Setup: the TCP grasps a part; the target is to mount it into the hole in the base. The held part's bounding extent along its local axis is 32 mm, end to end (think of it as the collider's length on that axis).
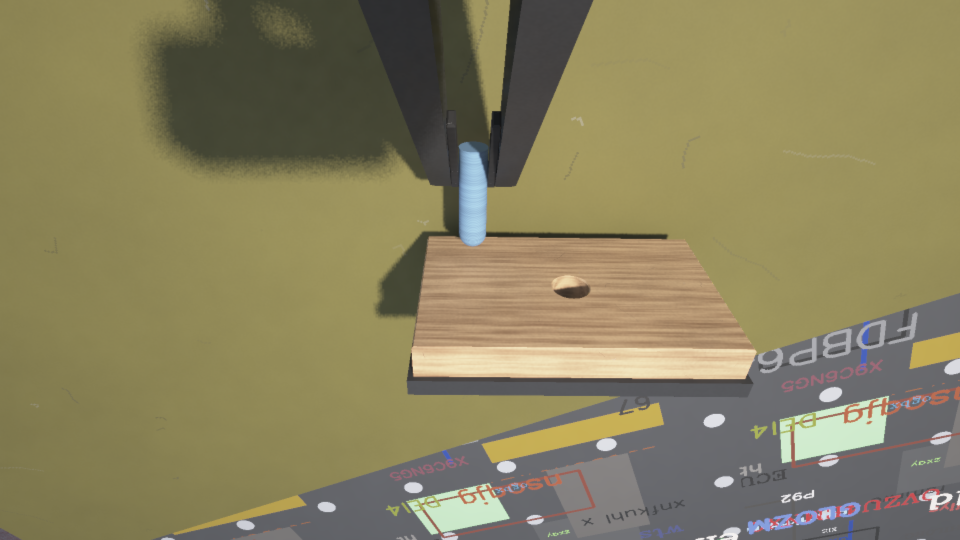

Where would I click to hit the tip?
x=472, y=244

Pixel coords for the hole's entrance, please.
x=570, y=286

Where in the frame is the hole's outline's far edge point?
x=570, y=276

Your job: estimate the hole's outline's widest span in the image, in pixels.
37 px

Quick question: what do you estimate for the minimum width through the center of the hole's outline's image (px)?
21 px

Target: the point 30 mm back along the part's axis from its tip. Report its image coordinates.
x=473, y=154

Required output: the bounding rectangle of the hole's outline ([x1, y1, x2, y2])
[552, 276, 589, 297]

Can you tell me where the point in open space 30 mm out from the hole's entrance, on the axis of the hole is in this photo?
x=584, y=194

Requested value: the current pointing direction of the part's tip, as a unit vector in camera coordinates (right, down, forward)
[-0.02, 0.83, 0.56]

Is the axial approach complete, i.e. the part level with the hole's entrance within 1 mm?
No

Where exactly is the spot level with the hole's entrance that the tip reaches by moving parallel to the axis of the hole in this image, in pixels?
x=472, y=254

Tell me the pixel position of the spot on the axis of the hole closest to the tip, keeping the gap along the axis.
x=572, y=276

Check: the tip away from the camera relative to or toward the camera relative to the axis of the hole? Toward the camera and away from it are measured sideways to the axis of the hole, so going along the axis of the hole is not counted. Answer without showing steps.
Away
